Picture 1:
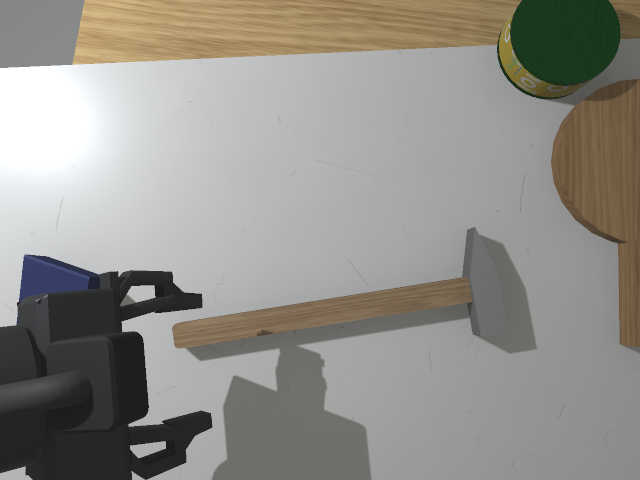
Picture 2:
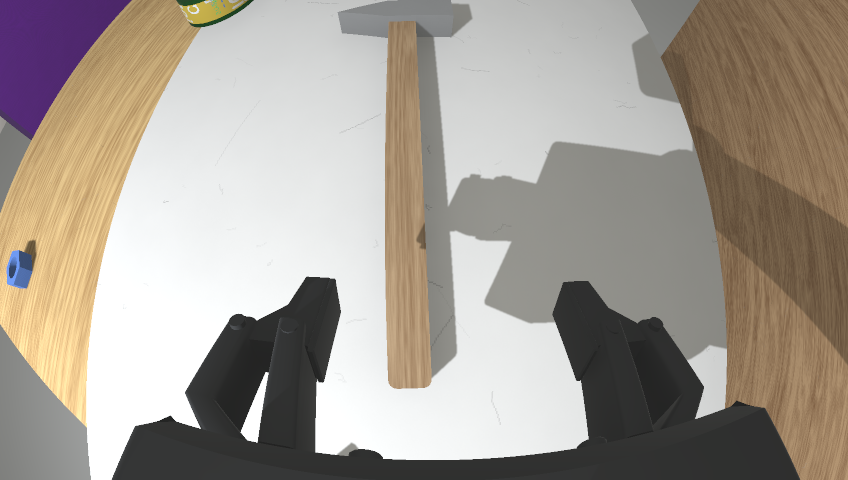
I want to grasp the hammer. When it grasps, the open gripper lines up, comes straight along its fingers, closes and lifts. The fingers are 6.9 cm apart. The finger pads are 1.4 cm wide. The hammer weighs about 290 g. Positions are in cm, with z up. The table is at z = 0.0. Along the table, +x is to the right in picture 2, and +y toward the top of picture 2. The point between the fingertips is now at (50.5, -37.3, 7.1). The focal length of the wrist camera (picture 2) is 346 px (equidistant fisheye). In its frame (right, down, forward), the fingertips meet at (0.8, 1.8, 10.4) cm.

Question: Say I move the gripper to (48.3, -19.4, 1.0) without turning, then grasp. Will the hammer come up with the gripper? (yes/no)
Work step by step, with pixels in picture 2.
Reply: Open fingertips: (353, 48) and (451, 48)
Their height above the table: 1.0 cm
Way in: clear.
The fingers overlap it by 1.9 cm from their tips.
Width at the pads: 2.0 cm
Once gripped, the pads press on it head-on.
Weight: about 290 g
Center of mass: (405, 34)
The pads can hold that.
Answer: yes
